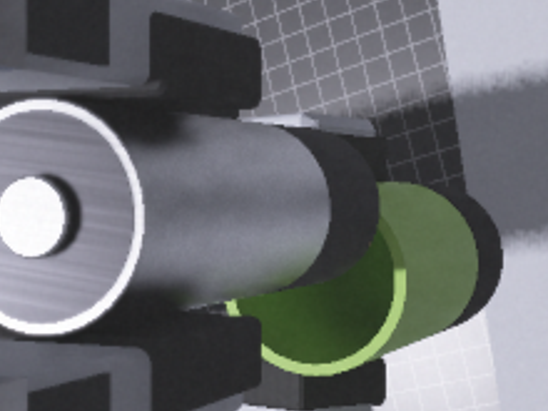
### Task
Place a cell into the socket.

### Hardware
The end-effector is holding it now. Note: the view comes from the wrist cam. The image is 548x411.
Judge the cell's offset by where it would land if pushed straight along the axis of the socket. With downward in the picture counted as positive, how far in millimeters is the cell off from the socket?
-9.7 mm
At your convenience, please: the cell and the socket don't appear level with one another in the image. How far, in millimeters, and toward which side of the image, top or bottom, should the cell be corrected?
Toward the bottom, 9.7 mm
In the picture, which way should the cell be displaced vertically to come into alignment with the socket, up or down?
Down
